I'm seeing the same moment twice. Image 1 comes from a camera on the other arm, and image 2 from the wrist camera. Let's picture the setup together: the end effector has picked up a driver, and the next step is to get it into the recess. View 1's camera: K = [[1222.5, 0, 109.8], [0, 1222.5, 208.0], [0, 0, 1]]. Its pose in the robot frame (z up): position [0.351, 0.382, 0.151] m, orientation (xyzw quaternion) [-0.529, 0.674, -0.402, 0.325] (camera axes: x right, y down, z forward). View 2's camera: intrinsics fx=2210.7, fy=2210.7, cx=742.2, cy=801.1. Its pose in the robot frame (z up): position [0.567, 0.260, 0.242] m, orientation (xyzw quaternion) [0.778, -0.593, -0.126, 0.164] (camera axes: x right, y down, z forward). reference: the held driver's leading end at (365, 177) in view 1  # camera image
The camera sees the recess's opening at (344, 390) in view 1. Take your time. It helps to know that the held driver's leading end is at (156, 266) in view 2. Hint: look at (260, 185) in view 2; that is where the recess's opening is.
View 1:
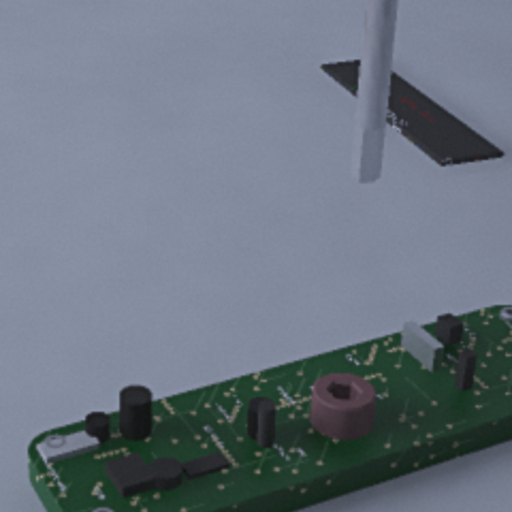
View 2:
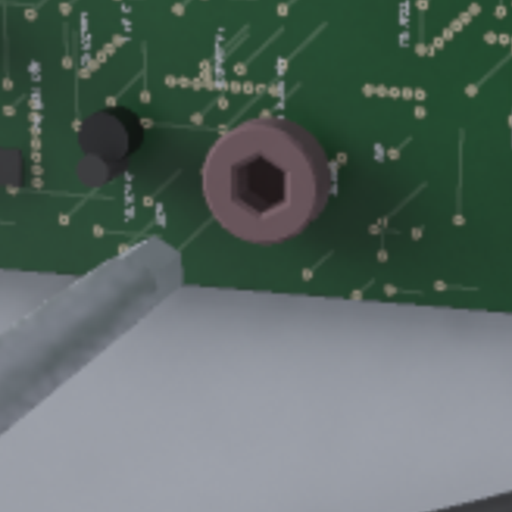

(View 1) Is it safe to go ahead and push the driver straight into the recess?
Yes. It's lined up and straight, so push it straight in.
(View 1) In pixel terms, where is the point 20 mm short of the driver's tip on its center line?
(375, 67)
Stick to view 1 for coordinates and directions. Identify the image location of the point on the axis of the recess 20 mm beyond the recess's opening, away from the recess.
(352, 299)
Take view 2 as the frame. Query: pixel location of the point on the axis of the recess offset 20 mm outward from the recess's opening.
(217, 218)
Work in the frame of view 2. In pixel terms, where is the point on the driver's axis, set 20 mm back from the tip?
(90, 315)
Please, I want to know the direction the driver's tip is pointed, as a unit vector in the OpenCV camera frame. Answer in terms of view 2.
[0.00, -0.40, 0.91]
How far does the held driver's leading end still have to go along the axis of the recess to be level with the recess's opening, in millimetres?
44 mm
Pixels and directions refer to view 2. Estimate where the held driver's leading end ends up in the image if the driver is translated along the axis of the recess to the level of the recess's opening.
(262, 185)
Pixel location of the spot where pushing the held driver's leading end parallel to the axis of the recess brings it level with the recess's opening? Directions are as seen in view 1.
(345, 389)
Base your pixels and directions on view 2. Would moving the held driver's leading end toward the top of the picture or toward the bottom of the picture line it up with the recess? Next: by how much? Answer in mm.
0 mm
